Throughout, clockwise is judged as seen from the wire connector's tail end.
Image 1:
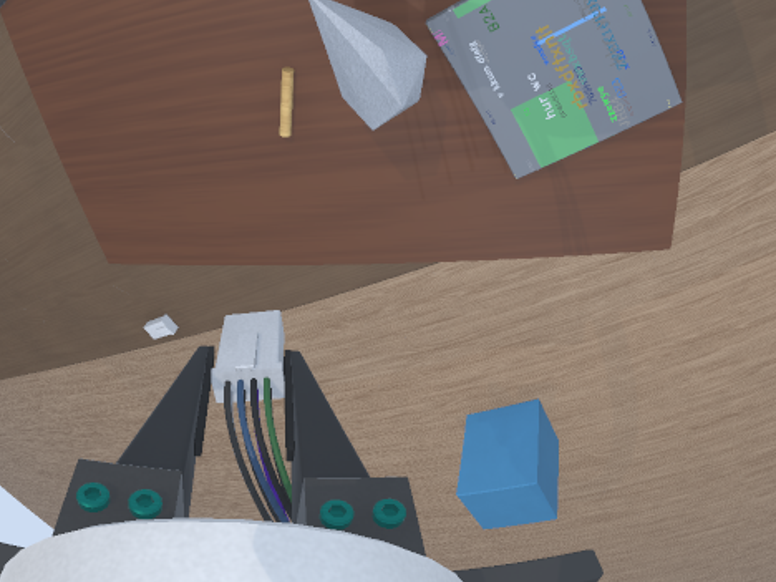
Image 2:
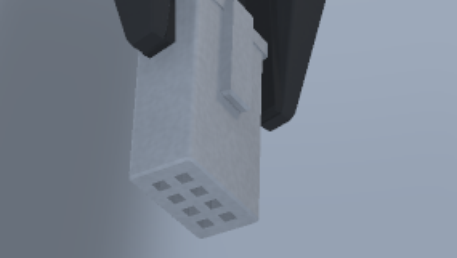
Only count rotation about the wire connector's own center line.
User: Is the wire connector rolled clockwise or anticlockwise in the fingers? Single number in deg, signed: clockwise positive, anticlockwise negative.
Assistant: -12
